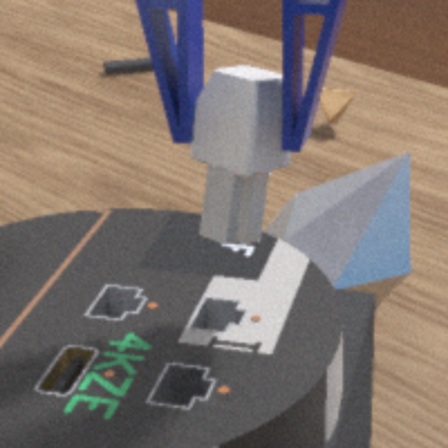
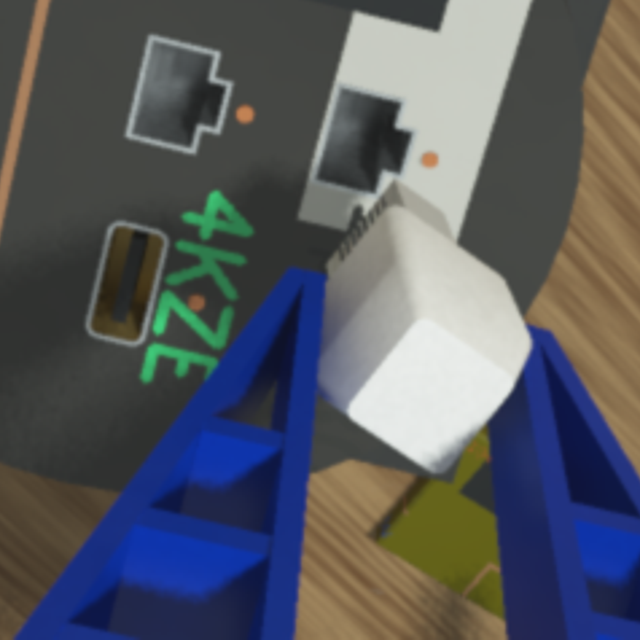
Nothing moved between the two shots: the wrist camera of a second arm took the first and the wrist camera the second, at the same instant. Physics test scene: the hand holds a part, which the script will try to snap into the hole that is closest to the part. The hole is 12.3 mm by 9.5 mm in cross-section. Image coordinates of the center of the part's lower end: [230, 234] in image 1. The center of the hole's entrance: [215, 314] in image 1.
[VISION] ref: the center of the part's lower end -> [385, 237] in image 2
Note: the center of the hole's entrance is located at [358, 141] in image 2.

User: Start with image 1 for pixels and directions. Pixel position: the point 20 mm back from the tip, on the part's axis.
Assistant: [242, 138]

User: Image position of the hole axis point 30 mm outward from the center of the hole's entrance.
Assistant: [210, 181]

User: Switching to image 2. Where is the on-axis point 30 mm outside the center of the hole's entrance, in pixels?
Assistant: [344, 283]

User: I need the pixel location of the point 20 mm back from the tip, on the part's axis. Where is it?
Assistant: [410, 325]

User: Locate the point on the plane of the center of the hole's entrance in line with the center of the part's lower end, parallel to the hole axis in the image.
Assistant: [389, 152]

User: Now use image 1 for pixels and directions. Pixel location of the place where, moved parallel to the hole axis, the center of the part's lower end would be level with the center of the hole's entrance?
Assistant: [232, 317]

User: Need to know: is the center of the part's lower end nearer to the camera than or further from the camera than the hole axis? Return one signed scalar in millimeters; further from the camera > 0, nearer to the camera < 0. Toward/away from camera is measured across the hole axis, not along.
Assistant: -1.5

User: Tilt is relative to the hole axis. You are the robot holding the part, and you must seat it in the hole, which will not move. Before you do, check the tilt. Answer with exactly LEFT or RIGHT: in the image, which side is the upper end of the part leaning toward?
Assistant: RIGHT

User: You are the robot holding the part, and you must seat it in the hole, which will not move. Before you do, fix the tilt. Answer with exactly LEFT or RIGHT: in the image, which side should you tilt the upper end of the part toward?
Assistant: LEFT

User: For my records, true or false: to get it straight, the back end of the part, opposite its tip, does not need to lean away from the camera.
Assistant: True

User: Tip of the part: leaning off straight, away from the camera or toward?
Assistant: Toward

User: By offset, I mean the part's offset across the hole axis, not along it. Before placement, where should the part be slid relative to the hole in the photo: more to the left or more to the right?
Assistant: It should be slid more to the left.

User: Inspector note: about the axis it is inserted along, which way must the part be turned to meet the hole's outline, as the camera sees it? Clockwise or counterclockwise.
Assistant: counterclockwise

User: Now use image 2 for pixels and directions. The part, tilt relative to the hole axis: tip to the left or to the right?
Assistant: Left

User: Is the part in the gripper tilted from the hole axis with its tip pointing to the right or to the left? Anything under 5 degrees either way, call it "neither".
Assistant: Left
